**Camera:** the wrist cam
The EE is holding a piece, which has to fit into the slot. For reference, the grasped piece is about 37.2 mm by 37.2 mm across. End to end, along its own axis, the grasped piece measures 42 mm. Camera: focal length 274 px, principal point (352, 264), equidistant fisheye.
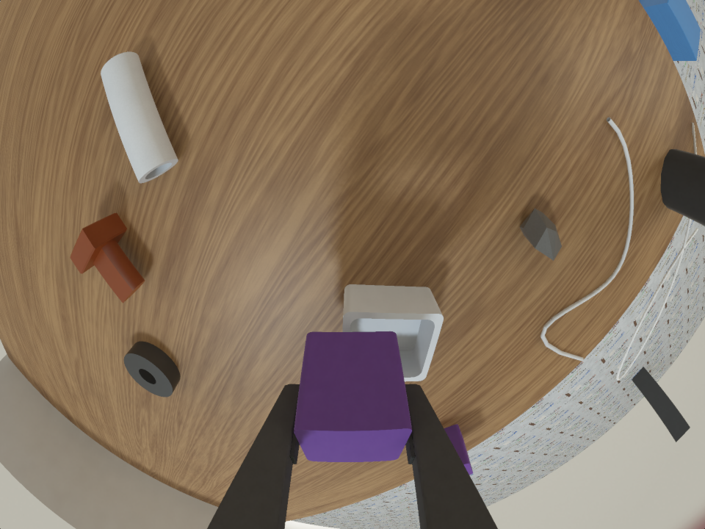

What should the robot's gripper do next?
Swing the piece's back end 8° nearer to the camera, pivoting on its leading end. Turn it 3° clockwise, as seen from its back end. Shift the piece 18.2 mm to the right and 9.1 mm further from the camera. Then push it straight in.
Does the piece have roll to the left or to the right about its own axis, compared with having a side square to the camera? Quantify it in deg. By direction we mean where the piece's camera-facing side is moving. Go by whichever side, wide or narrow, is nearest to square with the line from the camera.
0°
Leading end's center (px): (351, 359)
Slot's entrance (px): (389, 351)
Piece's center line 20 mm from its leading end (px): (352, 397)
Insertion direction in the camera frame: [0.00, -0.43, 0.90]
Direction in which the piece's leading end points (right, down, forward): [-0.01, -0.55, 0.84]
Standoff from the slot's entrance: 12.6 mm
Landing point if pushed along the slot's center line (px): (351, 341)
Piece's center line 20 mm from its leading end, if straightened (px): (351, 394)
